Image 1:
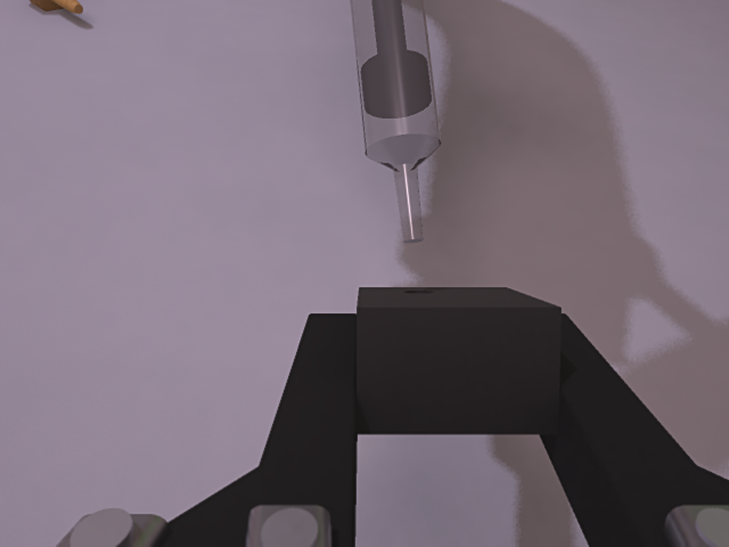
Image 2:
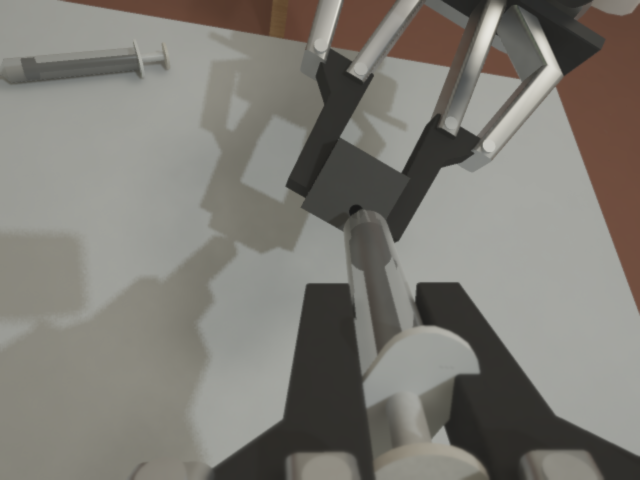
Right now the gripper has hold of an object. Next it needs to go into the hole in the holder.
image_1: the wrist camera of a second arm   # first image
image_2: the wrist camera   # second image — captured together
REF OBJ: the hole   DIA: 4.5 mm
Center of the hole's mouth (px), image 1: [418, 292]
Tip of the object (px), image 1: [413, 241]
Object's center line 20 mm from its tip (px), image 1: [399, 117]
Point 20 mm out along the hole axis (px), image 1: [419, 160]
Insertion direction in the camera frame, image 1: [0.00, 1.00, 0.07]
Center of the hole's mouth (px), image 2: [356, 211]
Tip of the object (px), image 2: [362, 214]
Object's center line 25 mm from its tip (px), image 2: [369, 246]
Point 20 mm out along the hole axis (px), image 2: [362, 218]
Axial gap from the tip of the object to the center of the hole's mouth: 8 mm
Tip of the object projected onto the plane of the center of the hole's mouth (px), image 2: [359, 211]
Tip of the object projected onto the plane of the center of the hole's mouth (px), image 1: [412, 292]
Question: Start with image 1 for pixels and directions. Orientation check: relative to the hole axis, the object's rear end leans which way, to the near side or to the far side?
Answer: Far side
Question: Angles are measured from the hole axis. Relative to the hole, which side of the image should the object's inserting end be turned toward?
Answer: Left
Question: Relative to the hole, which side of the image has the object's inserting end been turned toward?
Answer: Right
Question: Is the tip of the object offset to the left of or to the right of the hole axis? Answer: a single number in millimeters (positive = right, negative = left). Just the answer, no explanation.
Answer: -1
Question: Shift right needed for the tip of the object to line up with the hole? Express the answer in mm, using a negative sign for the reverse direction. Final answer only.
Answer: 1
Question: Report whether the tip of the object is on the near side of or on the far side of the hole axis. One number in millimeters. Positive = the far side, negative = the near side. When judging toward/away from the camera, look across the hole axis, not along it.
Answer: -1
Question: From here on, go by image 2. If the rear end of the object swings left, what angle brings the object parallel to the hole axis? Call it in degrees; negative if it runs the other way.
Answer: -1
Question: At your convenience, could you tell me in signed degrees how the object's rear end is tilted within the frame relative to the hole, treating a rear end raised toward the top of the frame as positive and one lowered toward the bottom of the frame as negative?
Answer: -13°
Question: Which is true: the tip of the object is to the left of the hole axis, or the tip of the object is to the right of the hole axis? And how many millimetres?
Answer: 1 mm right
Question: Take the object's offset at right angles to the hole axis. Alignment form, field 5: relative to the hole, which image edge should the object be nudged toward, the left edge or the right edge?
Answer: Left edge
